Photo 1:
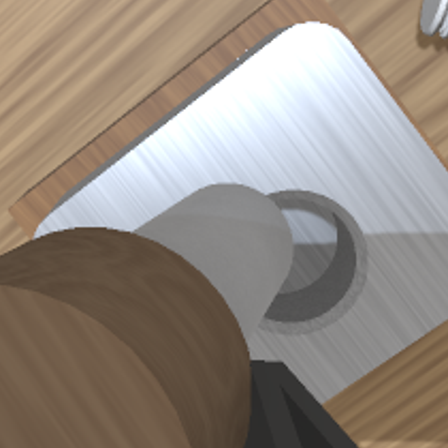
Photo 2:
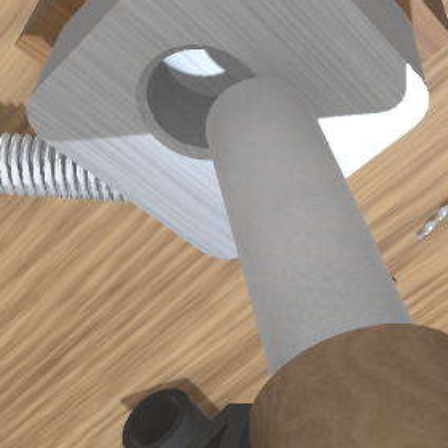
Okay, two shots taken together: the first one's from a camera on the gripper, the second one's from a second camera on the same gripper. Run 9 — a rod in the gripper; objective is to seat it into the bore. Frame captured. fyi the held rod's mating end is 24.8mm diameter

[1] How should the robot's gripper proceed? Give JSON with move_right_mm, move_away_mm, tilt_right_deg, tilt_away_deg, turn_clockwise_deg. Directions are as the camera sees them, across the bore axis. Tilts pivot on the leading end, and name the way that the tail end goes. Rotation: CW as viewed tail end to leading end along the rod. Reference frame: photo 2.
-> {"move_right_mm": -12.9, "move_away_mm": -0.6, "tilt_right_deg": -12, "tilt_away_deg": 3, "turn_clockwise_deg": 0}
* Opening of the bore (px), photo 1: (292, 263)
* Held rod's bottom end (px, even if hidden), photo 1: (229, 245)
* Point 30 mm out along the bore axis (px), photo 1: (311, 301)
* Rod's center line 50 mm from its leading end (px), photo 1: (169, 307)
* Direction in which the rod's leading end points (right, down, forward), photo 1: [0.35, -0.18, 0.92]
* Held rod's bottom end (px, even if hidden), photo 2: (259, 123)
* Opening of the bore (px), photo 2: (202, 106)
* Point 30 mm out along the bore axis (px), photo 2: (190, 185)
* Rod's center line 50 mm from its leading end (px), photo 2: (310, 263)
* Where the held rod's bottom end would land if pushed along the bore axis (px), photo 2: (259, 118)
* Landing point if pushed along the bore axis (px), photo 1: (229, 242)
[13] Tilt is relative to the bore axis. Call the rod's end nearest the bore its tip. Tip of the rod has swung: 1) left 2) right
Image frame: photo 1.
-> 2
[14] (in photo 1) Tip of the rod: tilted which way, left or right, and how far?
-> 13° to the right
